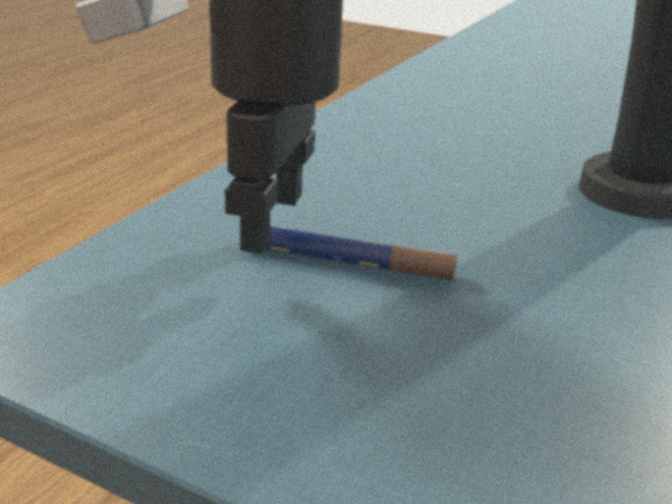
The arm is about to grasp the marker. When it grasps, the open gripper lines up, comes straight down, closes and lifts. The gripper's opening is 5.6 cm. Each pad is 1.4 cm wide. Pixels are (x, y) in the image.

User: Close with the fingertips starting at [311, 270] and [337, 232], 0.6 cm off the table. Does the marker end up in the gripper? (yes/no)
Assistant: yes
